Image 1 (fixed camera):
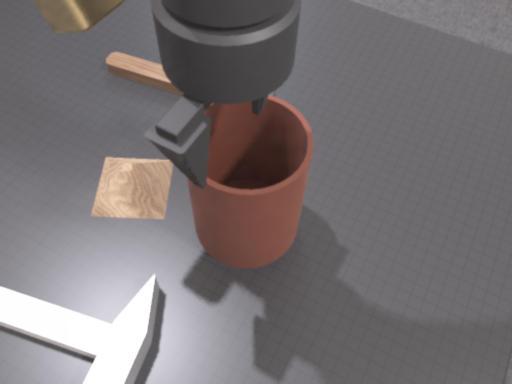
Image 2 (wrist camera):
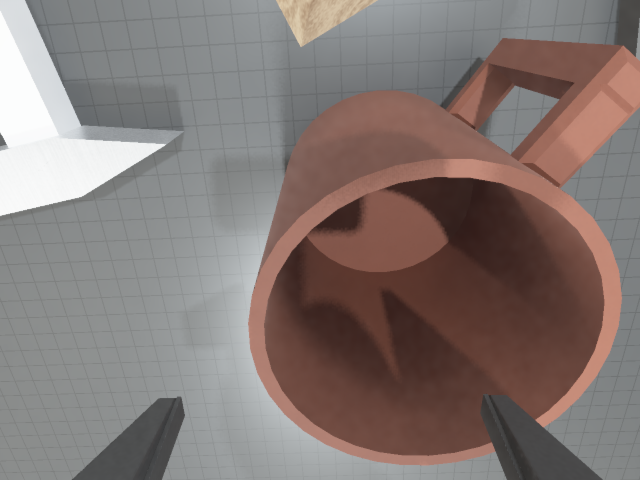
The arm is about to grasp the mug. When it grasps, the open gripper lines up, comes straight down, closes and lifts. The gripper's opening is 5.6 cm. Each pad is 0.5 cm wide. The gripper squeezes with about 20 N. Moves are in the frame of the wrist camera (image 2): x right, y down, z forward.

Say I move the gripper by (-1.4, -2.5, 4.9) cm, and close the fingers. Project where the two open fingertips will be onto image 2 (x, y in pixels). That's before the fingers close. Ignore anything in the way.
(186, 259) and (375, 256)

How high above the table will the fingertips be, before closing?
6.3 cm

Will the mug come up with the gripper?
Yes.

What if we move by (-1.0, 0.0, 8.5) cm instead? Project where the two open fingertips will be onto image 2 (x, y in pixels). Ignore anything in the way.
(225, 323) and (375, 322)

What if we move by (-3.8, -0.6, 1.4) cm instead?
(30, 355) and (284, 352)

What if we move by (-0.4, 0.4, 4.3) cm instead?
(215, 364) and (414, 362)

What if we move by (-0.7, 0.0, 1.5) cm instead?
(172, 382) and (427, 379)

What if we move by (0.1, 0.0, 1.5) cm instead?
(210, 380) and (463, 378)
